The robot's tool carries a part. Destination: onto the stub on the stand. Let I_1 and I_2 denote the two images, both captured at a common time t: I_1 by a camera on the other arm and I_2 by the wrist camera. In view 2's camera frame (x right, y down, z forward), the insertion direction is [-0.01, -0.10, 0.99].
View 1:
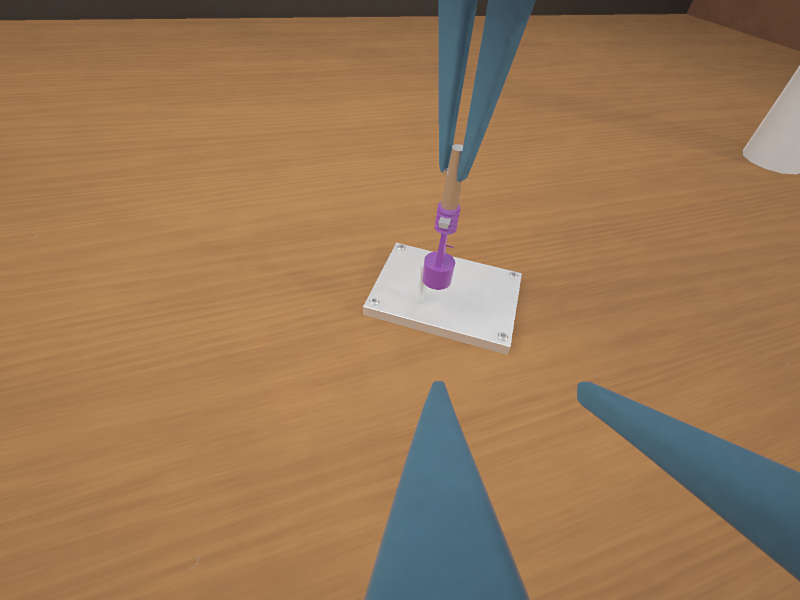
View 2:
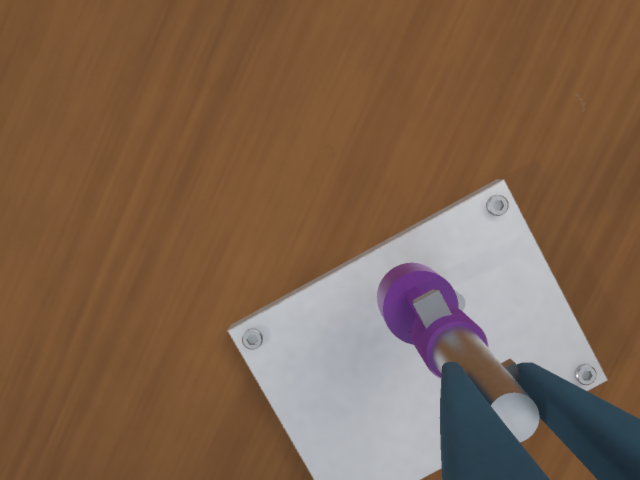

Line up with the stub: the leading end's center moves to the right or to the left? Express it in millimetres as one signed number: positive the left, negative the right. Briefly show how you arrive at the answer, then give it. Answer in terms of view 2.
Leading end at x=411, y=296, stub at x=454, y=303
Gap along the axis ≈ 0.2 mm
Pushed straight on, it lands at x=410, y=296
Its miss has a component of 43.6 px to the left
Scale that way ≈ 3.99 px/mm
Offset = 43.6 / 3.99 = 10.9 mm
=> -10.9
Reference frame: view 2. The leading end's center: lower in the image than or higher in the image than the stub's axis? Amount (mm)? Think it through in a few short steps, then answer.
Leading end at x=411, y=296, stub at x=454, y=303
Gap along the axis ≈ 0.2 mm
Pushed straight on, it lands at x=410, y=296
Its miss has a component of 7.0 px toward the top of the picture
Scale that way ≈ 3.94 px/mm
Offset = 7.0 / 3.94 = 1.8 mm
=> higher, 1.8 mm
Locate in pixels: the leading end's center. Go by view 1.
x=436, y=279
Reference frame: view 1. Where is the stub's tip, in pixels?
x=425, y=268
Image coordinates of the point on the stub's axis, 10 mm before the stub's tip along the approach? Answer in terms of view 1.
x=426, y=255
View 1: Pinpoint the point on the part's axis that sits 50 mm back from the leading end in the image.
x=449, y=205
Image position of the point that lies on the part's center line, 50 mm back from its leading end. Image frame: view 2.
x=457, y=352
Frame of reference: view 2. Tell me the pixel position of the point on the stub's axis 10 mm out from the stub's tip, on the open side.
x=464, y=312
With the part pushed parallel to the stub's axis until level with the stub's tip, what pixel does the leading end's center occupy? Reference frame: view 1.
x=436, y=279
